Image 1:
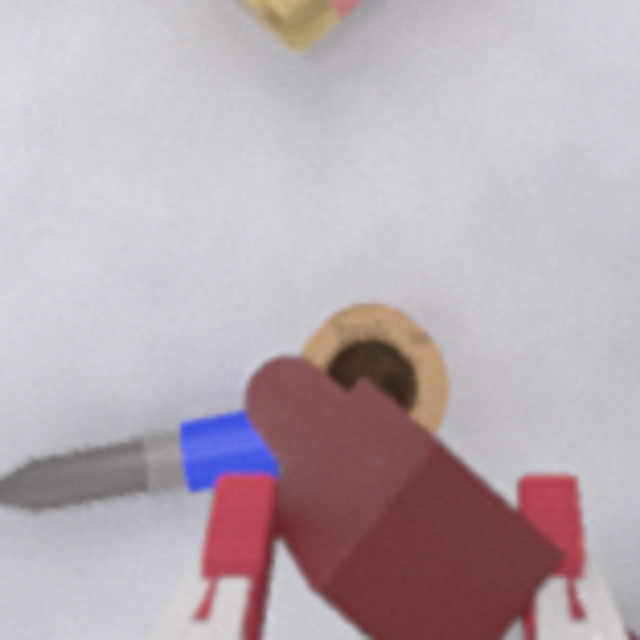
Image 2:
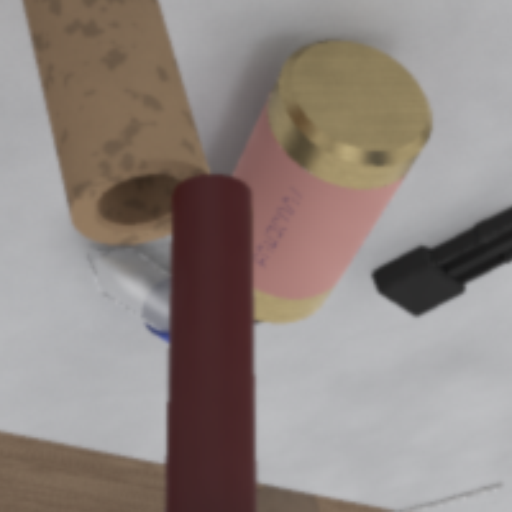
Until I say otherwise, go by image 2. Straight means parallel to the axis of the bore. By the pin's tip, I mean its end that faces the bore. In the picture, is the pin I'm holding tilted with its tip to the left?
No
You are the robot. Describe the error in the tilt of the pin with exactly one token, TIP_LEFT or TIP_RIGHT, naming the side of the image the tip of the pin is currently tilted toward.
TIP_RIGHT
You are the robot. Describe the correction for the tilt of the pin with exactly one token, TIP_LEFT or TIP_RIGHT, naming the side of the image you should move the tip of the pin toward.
TIP_LEFT
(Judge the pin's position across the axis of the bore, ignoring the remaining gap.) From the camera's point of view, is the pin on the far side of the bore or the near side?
The near side
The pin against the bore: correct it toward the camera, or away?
away
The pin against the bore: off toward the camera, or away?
toward the camera
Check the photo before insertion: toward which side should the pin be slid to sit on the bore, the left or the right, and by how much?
The left, 10.1 mm
